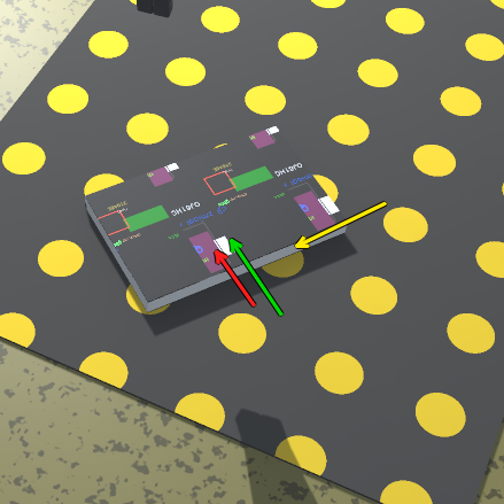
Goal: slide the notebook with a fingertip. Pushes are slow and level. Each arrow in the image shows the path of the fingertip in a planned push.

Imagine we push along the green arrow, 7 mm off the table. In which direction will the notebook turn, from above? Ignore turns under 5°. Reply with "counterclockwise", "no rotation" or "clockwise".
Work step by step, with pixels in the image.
The push goes from (281, 314) to (231, 240).
In the image, it goes mostly up.
The center of mass is at (214, 214).
The push's line passes through the center of mass.
Pushing up, through the center of mass, slides it with almost no turn.
Answer: no rotation
